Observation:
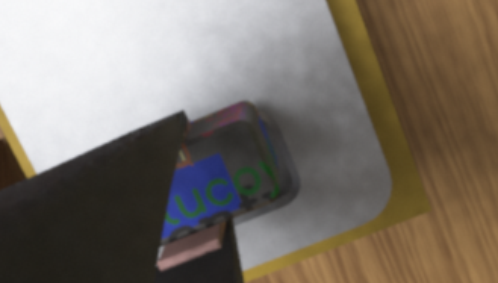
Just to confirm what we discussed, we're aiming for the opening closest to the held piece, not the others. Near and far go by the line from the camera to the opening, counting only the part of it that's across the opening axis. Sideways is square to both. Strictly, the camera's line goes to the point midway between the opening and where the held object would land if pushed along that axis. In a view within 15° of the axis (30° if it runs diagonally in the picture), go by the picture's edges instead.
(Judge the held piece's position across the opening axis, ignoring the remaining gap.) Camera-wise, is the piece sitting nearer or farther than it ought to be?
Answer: nearer
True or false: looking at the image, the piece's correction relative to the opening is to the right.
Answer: True
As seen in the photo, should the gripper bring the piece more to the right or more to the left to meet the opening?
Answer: It should bring it more to the right.
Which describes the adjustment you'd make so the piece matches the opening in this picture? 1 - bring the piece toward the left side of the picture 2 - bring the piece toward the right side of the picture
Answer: 2
